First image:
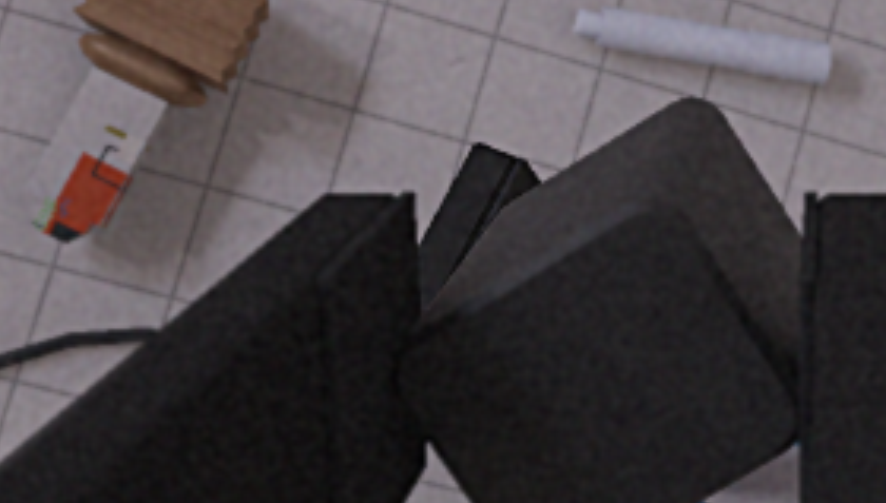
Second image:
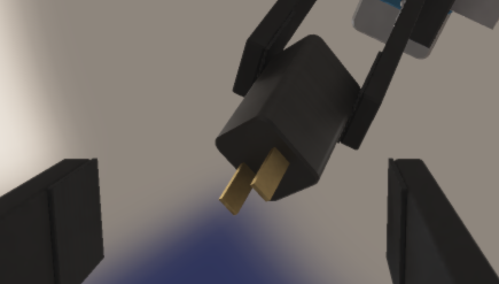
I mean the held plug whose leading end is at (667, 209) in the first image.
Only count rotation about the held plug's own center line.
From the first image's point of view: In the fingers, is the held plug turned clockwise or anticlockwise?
Anticlockwise
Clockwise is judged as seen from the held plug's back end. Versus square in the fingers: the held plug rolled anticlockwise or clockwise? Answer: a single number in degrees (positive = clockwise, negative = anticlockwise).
-32
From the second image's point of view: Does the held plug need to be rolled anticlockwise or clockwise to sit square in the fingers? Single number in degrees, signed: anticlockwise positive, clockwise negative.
32
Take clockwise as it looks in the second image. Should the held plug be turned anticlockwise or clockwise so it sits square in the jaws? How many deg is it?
32 degrees anticlockwise
